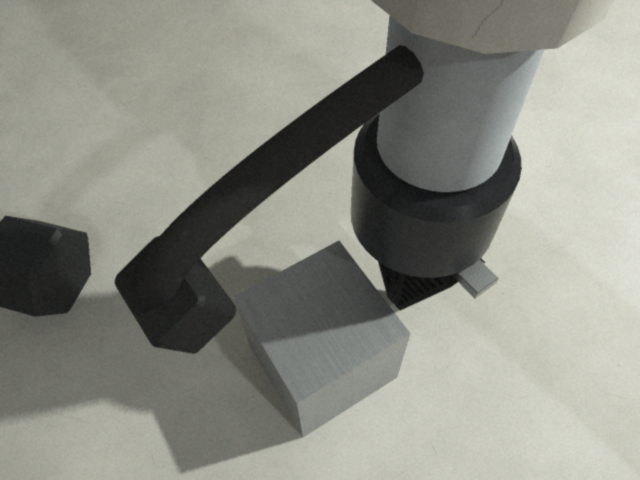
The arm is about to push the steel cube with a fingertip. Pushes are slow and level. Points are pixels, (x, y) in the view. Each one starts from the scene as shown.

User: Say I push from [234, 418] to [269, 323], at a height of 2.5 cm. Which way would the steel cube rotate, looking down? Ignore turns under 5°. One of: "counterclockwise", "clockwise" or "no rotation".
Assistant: clockwise

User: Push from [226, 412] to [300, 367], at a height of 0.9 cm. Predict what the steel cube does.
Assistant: It slides along with almost no turn.

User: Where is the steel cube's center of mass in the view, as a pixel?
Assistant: [320, 339]

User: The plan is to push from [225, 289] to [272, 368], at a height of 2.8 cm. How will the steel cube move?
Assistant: It slides, and turns counterclockwise by about 45° (seen from above).

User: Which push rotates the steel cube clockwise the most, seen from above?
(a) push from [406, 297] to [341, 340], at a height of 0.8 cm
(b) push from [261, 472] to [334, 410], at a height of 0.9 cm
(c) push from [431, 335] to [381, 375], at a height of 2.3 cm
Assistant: (c)

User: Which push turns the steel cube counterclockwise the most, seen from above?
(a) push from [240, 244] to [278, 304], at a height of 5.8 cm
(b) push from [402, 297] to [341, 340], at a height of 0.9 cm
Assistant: (a)
